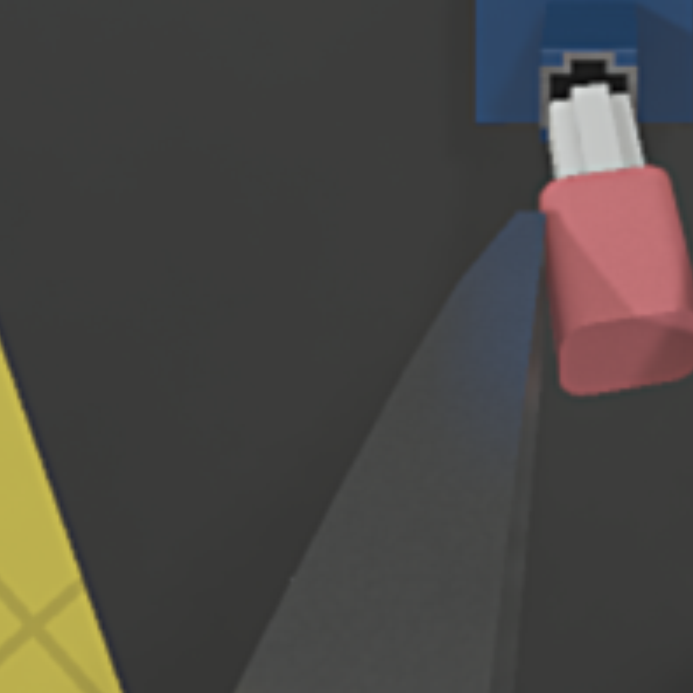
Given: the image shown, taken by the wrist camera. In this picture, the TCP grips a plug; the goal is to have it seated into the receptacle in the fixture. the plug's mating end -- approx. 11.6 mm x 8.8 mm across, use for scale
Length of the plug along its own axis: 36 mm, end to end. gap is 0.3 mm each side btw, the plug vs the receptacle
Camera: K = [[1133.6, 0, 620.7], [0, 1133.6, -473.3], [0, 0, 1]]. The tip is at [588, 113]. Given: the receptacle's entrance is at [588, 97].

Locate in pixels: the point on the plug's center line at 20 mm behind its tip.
[610, 234]
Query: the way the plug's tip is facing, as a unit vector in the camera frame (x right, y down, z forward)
[-0.17, -0.33, 0.93]
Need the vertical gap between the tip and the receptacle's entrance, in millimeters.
3.4
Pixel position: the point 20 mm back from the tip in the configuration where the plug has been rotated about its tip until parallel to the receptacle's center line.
[585, 192]
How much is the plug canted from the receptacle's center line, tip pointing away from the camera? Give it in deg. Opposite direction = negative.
-19
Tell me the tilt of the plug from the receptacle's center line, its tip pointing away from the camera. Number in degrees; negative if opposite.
-19
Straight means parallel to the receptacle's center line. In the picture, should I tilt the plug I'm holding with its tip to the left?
No
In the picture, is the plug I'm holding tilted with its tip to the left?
Yes
